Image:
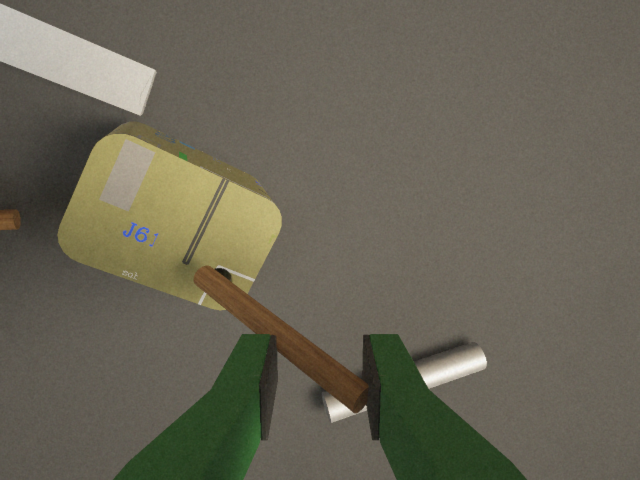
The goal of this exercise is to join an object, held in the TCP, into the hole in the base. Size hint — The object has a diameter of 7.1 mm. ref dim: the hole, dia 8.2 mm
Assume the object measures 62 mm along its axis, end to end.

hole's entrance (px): [219, 279]
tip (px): [203, 275]
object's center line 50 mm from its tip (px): [323, 369]
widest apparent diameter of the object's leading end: 24 px
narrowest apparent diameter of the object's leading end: 16 px
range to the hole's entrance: 15.6 cm
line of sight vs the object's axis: 47°
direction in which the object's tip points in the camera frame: [-0.72, -0.41, 0.56]
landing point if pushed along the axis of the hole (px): [202, 265]
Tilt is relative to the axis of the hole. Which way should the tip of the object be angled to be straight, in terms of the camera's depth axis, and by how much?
Away from the camera, 15°
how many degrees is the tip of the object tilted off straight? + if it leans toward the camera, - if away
+15°
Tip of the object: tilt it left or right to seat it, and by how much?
Right by 30°
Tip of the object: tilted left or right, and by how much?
Left by 30°
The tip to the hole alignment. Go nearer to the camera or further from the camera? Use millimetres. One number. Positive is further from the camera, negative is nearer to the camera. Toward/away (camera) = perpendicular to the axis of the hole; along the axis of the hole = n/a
6
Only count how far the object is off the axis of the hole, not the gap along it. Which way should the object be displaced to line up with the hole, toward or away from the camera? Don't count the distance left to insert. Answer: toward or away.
away
